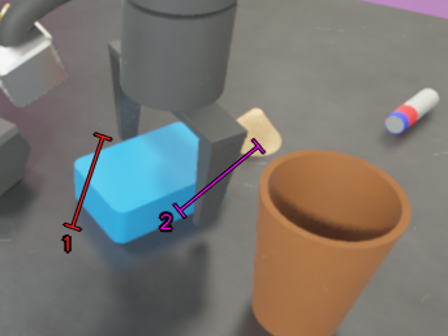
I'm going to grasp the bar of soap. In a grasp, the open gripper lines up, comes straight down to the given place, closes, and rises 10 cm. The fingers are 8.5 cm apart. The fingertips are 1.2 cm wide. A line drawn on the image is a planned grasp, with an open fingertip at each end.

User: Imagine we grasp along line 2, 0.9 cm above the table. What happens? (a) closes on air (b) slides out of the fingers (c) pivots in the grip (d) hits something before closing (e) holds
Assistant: d
